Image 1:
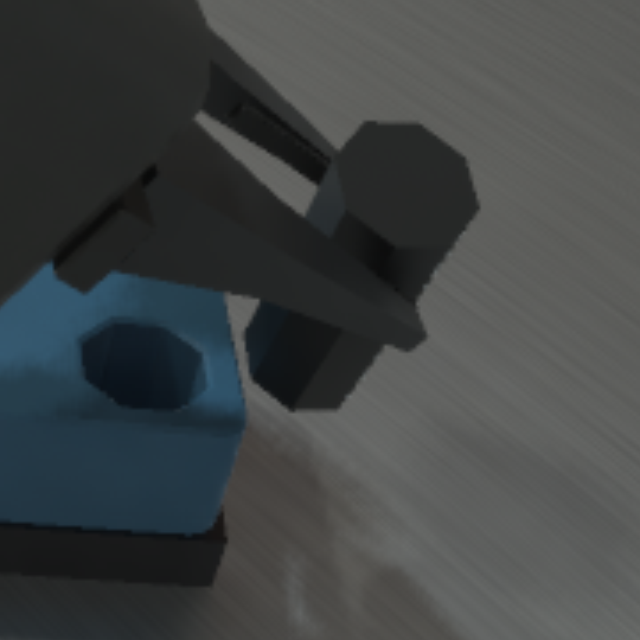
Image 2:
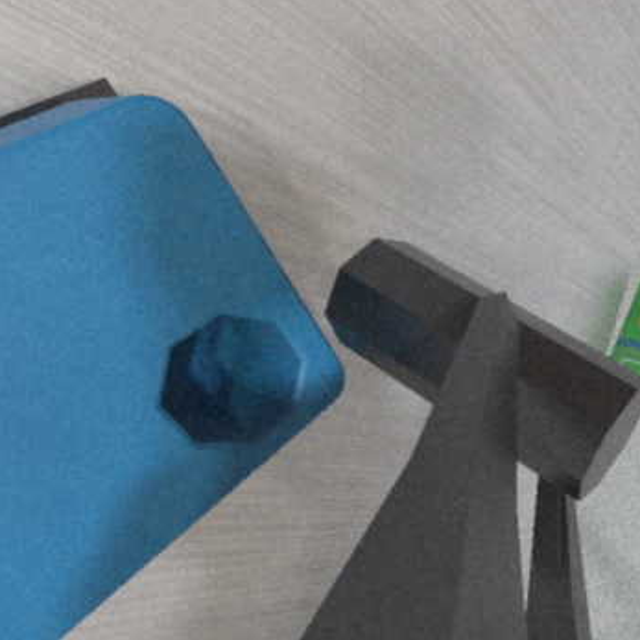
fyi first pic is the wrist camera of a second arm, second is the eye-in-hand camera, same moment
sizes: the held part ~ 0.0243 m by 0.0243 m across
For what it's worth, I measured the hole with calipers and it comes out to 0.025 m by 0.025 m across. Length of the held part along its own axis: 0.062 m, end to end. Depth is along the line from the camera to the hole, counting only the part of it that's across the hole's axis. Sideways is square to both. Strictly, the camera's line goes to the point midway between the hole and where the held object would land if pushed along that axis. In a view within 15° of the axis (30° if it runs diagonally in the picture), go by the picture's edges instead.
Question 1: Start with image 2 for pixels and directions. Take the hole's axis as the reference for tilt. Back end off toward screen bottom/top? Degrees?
Toward screen bottom, 13°
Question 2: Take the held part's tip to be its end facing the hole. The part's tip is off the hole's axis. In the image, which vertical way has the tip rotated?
Up
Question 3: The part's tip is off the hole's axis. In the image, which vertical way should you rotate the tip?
Down
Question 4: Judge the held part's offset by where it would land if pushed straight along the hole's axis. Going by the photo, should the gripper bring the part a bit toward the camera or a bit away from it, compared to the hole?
A bit toward the camera, 17.9 mm.
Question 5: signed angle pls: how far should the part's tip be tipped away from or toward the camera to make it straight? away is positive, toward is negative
+17°
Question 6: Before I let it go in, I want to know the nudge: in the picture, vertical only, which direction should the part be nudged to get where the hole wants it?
Down
